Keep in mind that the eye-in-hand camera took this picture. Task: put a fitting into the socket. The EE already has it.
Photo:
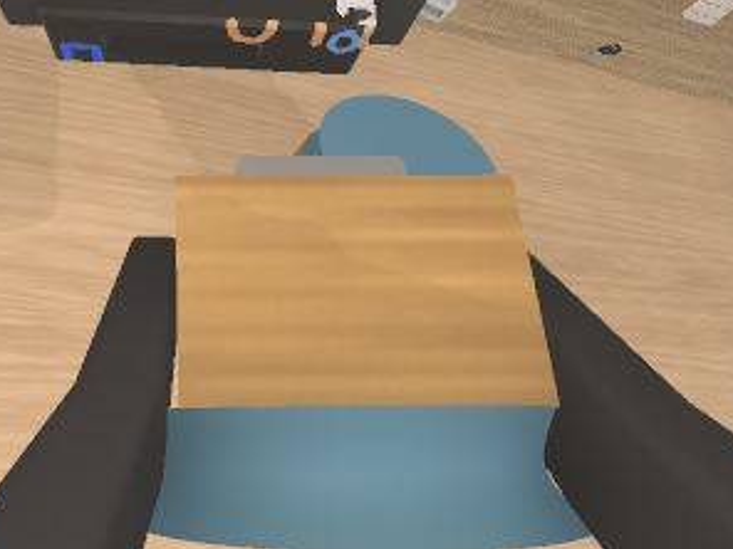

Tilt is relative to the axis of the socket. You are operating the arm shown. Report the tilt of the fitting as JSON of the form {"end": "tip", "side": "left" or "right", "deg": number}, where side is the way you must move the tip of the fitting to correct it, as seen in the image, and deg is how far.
{"end": "tip", "side": "right", "deg": 3}
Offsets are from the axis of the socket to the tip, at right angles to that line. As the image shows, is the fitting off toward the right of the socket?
Yes
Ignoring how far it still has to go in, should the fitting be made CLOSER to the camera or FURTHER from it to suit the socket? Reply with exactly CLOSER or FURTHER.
CLOSER
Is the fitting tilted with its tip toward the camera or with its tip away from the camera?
It's tilted 4° with its tip away from the camera.
